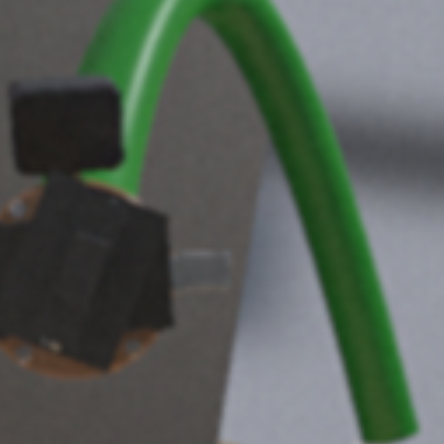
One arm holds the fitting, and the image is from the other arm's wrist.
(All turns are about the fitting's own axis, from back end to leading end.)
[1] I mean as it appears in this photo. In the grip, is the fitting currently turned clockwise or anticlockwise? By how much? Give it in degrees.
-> clockwise, 24 degrees

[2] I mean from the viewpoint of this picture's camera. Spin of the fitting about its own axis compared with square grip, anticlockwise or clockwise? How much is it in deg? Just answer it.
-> clockwise, 24 degrees

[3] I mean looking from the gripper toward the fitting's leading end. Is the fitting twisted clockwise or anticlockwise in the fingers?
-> anticlockwise

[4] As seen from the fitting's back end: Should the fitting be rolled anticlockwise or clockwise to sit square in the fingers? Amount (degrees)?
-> clockwise, 24 degrees

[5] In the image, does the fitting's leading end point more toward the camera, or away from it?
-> toward
